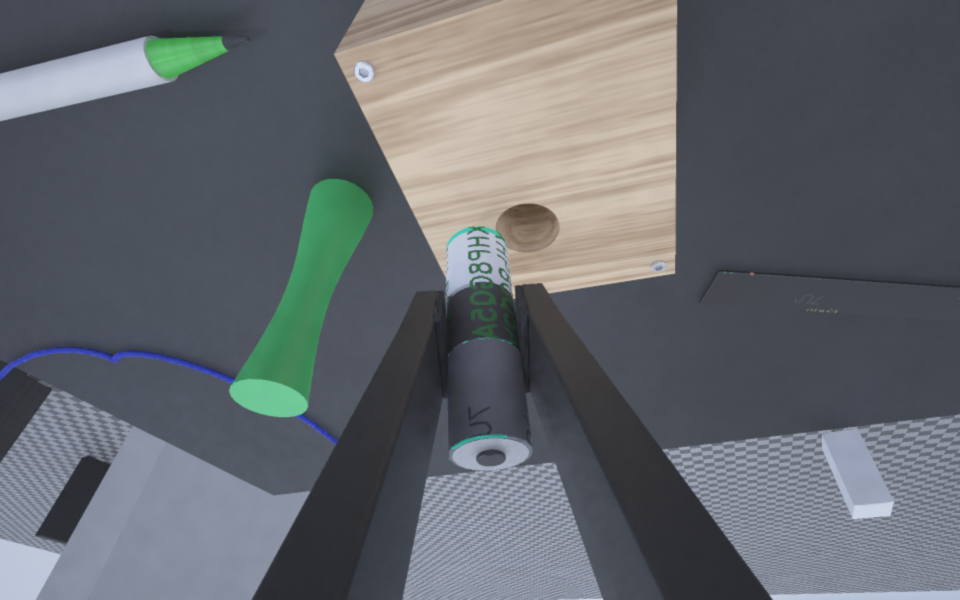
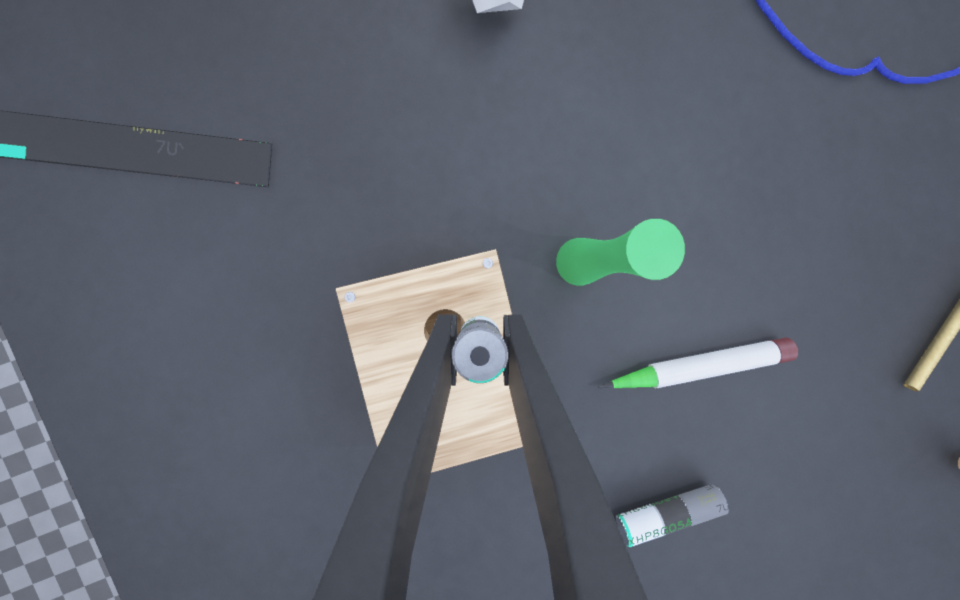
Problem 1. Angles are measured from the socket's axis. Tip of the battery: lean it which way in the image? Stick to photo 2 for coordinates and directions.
Left
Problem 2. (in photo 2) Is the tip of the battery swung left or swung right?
It's swung right.
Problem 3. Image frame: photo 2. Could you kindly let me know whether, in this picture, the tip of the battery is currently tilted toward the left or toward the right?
The tip is tilted toward the right.
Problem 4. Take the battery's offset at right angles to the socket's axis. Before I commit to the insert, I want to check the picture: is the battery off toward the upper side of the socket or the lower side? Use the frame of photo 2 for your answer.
It's off toward the lower side in the picture.
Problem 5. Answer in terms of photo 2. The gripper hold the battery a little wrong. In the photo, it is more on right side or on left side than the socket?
Right side
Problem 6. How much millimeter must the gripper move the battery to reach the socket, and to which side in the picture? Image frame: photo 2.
15.6 mm to the left
